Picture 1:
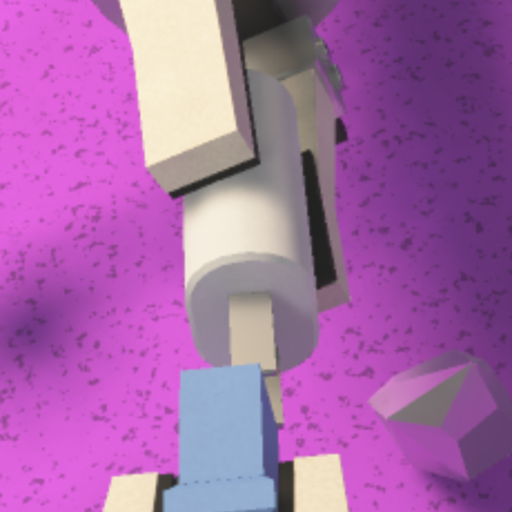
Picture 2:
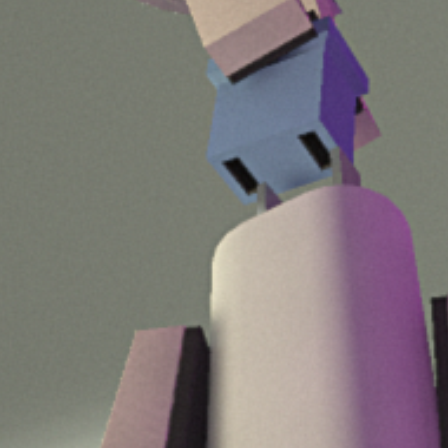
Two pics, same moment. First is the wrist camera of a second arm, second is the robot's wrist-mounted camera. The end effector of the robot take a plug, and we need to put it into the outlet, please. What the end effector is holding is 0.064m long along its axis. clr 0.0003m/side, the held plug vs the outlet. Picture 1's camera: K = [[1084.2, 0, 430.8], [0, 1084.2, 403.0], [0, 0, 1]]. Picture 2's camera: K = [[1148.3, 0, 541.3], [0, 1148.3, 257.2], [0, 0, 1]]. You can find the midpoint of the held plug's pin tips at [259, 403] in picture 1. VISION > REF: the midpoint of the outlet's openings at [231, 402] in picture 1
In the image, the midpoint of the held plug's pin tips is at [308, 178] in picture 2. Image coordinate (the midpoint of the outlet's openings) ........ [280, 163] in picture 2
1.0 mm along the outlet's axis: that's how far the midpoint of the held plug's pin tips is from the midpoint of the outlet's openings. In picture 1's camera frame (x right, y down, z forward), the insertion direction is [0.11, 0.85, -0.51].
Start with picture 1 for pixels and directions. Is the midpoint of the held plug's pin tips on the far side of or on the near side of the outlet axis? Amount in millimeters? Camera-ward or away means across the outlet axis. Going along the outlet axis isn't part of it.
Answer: Far side, 2.4 mm
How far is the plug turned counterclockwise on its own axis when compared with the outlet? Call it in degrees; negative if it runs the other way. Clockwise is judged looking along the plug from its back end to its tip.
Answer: 3.1
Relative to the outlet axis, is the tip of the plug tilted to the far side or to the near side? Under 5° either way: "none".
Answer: Near side
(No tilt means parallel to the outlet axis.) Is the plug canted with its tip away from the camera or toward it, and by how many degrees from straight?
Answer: Tip toward the camera, 7.4°
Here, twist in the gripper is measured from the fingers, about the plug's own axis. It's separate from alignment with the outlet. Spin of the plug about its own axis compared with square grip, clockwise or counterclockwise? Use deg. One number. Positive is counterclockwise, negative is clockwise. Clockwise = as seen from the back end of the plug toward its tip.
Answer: 20.6
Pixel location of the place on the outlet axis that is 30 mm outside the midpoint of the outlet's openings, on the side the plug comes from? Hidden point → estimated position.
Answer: [228, 240]
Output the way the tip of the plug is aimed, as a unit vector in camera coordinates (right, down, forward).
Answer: [0.14, 0.78, -0.61]
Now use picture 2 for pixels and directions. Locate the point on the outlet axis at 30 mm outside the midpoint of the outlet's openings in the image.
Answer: [264, 316]
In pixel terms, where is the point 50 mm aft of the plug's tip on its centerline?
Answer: [324, 433]
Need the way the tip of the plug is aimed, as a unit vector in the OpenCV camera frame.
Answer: [-0.18, -0.67, 0.72]
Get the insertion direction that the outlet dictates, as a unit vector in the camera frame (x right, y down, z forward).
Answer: [-0.08, -0.73, 0.67]
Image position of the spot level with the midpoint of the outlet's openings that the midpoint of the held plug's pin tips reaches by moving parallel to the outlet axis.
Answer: [308, 173]
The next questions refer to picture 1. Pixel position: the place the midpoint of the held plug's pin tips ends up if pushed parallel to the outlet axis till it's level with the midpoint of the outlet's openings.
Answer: [259, 409]
